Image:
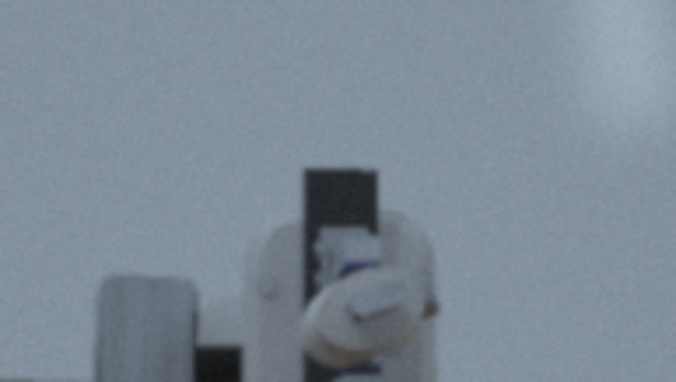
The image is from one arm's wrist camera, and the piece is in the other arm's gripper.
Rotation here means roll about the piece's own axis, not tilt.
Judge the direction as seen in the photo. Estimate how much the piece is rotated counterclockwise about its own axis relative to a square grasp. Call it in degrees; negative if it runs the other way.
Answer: 19
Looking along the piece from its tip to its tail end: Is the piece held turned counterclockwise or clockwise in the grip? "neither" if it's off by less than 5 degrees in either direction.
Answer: Counterclockwise
